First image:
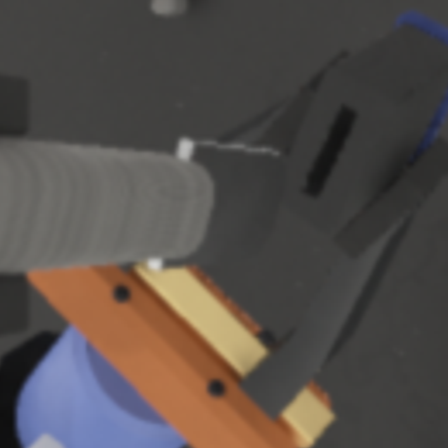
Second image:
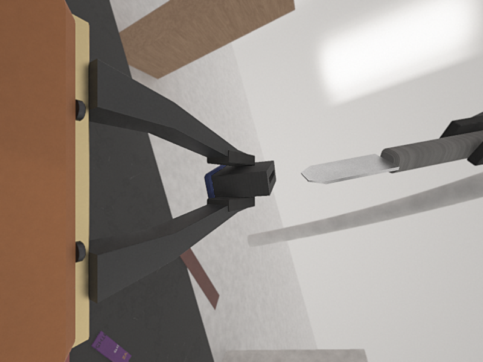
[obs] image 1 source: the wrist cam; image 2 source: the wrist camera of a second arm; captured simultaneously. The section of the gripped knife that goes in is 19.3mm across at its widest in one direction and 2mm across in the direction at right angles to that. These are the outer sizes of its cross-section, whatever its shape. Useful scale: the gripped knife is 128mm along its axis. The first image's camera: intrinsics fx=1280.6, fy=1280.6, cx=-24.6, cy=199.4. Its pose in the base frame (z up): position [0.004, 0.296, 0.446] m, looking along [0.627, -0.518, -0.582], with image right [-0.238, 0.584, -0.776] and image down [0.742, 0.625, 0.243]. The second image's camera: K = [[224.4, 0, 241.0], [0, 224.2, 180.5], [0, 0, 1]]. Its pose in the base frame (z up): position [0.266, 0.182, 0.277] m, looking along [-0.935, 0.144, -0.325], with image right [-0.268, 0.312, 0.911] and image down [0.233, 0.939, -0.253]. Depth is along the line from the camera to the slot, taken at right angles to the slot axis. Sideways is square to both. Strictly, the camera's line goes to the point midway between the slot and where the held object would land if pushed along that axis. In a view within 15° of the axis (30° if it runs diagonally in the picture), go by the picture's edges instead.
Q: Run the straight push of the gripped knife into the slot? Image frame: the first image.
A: Not yet. Tilt the gripped knife's rear end 10° down in the image and 23° away from the camera, pivoting on its tip. Roll it 16° clockwise, as seen from its rear end. Move the gripped knife 2.3 mm up in the image and 2.6 mm toward the camera. Then push it straight in.
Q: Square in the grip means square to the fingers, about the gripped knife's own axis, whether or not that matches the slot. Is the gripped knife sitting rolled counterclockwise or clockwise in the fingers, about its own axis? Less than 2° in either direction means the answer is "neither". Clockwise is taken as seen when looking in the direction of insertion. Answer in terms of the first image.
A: Clockwise
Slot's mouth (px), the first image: [328, 153]
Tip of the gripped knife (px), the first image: [277, 205]
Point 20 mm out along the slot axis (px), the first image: [276, 190]
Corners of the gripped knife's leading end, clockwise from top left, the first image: [281, 178], [287, 180], [272, 232], [267, 230]
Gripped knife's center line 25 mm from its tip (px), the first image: [231, 205]
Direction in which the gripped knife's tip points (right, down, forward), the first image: [0.50, 0.00, 0.86]
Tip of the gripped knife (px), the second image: [304, 177]
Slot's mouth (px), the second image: [272, 176]
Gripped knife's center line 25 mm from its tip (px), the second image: [344, 169]
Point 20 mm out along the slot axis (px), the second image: [306, 173]
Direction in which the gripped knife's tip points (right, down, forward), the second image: [-0.97, 0.18, -0.13]
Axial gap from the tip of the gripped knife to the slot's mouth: 18.9 mm
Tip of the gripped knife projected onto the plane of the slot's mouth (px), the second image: [271, 179]
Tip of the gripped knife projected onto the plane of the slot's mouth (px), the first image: [326, 169]
